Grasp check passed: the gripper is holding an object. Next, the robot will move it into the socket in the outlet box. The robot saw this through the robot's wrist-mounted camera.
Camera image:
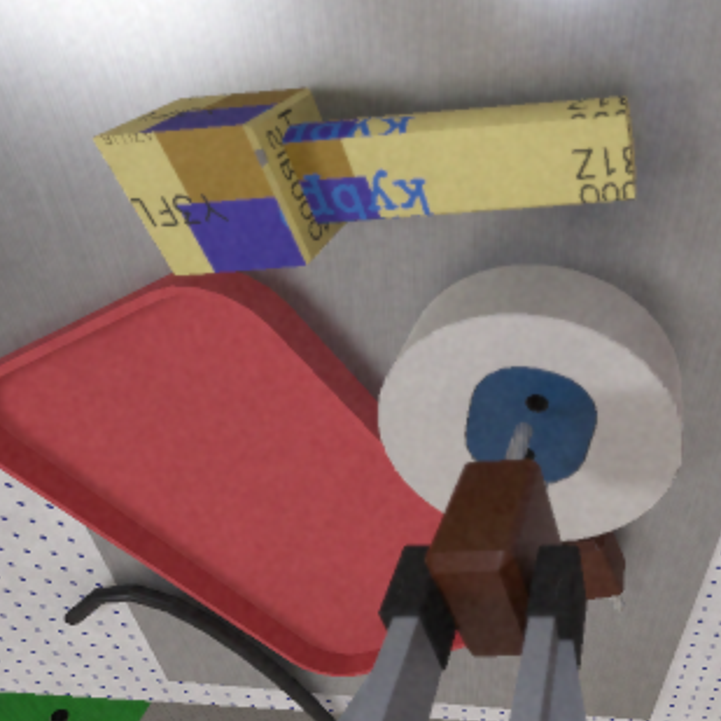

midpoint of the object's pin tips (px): (532, 456)
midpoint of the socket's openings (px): (530, 430)
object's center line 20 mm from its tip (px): (516, 512)
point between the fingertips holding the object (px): (499, 575)
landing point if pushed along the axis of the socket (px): (537, 437)
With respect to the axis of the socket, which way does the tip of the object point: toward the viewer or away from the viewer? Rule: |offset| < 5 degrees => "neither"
neither
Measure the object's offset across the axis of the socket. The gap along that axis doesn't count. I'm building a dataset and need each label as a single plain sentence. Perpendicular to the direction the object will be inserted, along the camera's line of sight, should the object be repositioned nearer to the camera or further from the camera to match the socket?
It should be repositioned nearer to the camera.
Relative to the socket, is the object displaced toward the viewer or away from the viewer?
Away from the viewer
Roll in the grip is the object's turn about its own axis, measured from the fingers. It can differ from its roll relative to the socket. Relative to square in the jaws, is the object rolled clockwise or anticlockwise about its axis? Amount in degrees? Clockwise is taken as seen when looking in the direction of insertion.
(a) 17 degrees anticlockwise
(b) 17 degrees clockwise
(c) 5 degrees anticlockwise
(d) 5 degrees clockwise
c
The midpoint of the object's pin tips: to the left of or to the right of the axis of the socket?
right
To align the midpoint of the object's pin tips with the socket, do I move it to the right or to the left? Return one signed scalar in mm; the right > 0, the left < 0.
-2.1
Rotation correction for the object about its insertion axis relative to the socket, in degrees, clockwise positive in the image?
+24
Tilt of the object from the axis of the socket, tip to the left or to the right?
right
